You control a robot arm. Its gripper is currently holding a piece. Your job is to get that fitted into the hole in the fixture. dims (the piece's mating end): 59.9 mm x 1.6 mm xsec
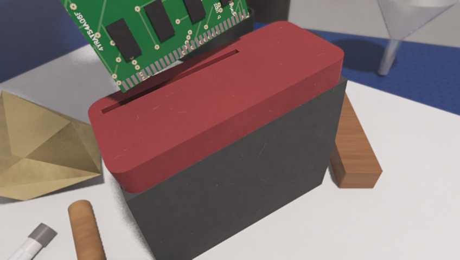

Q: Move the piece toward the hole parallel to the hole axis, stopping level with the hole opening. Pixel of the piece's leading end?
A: [195, 71]
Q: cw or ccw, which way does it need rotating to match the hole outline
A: cw
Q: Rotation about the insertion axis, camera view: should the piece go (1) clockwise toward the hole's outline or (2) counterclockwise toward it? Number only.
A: 1
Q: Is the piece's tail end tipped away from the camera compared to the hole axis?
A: yes
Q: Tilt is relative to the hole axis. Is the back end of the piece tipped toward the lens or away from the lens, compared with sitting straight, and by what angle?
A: Away from the lens, 7°
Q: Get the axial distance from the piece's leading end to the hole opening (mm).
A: 9.4 mm
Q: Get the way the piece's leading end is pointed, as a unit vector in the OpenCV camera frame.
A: [0.29, 0.70, 0.65]
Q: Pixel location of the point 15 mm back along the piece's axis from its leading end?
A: [174, 14]
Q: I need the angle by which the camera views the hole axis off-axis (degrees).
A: 56°
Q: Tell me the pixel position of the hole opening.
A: [174, 79]
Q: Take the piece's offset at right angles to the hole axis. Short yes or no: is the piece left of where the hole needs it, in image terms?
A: No
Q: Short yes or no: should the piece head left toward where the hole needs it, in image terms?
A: Yes
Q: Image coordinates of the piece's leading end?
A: [190, 51]
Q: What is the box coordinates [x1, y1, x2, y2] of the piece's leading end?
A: [124, 17, 247, 91]
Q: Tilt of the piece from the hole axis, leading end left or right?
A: right
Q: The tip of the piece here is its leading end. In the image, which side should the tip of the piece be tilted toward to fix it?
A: Left
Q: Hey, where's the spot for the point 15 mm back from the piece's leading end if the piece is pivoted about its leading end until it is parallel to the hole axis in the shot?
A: [179, 14]
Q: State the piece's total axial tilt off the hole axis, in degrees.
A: 10°
